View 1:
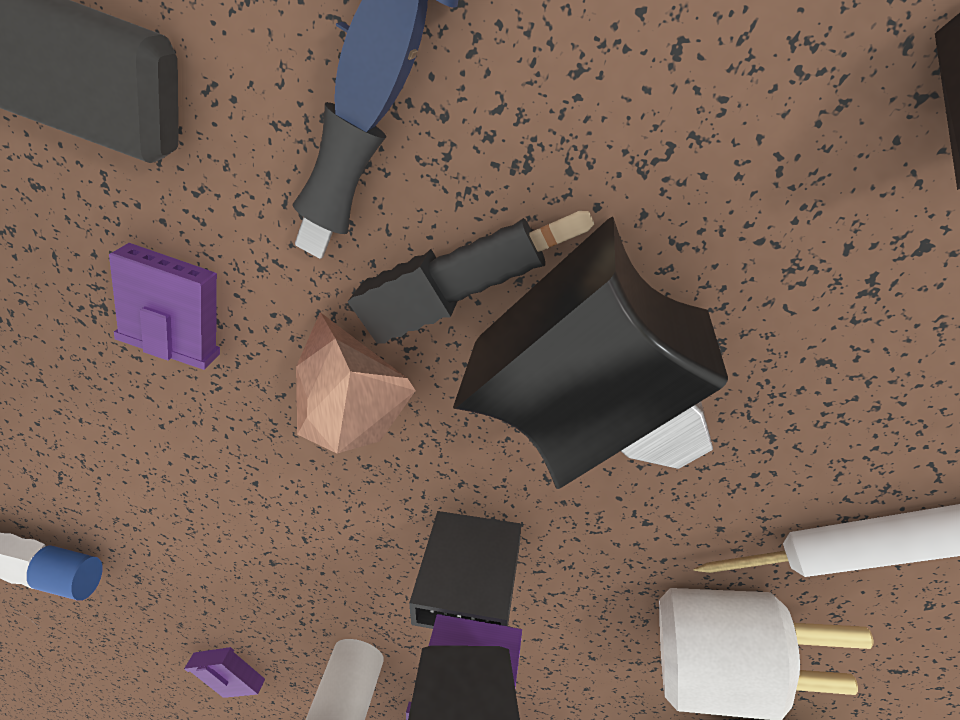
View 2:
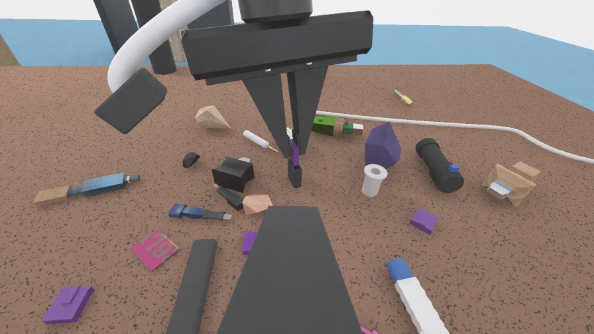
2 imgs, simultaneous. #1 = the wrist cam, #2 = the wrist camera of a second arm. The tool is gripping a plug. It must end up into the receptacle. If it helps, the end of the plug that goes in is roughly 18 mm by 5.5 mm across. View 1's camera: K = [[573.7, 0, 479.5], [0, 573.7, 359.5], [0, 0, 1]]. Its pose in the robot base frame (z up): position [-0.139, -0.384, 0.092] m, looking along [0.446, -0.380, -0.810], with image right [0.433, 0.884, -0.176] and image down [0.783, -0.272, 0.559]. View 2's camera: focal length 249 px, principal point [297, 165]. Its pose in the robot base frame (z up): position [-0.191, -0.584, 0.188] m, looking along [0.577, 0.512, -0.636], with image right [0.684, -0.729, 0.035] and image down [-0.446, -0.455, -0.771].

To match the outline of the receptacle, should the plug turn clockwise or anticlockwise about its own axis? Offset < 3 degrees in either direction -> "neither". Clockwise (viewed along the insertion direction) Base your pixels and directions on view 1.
neither
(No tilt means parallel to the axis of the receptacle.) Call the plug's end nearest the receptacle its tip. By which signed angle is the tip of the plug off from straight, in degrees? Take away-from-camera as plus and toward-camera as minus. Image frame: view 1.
+4.0°
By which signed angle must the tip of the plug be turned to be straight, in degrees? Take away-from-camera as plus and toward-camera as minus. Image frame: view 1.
-4.0°
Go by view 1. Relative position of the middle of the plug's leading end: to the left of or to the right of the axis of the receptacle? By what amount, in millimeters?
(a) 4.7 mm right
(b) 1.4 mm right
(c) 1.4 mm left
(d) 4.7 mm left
a
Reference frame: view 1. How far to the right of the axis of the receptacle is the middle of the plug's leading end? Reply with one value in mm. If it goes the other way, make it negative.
4.7
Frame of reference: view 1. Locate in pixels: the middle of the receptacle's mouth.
[457, 622]
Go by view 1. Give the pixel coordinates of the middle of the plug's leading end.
[479, 628]
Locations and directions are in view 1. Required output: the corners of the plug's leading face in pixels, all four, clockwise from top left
[437, 613], [522, 628], [520, 644], [437, 629]
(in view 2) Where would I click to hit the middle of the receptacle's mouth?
[294, 163]
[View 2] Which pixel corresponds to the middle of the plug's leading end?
[293, 160]
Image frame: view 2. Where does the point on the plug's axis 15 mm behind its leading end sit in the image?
[293, 149]
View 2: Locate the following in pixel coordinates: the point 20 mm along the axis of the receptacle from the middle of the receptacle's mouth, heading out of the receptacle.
[295, 147]
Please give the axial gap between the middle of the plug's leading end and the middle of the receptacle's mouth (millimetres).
0.3
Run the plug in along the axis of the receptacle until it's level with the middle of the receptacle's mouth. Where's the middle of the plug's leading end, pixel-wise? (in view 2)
[293, 160]
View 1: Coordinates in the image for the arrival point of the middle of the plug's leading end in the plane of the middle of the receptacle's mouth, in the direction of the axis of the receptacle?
[479, 627]
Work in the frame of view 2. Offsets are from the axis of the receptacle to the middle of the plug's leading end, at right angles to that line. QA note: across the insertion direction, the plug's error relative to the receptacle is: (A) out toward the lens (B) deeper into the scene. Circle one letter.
B
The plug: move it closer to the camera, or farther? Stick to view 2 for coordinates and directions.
Closer
